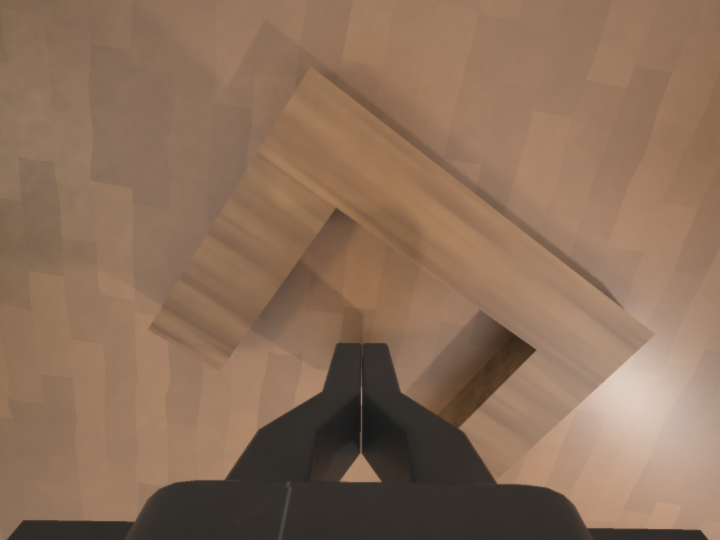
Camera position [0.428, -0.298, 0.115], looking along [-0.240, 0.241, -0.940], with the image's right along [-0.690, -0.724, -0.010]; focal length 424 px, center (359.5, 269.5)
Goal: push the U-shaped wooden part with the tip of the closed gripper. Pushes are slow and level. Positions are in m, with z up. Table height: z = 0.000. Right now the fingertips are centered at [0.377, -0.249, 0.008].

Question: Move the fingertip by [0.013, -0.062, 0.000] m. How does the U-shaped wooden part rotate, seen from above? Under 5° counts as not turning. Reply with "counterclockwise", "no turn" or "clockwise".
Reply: no turn

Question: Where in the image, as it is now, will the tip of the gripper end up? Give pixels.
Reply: [502, 195]

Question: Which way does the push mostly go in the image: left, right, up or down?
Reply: up

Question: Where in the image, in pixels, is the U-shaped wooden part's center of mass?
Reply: [417, 299]

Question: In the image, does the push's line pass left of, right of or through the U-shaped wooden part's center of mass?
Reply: Through it

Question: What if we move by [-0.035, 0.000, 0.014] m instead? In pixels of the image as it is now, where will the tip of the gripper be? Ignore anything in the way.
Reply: [447, 478]

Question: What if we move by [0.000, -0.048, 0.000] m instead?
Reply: [493, 266]
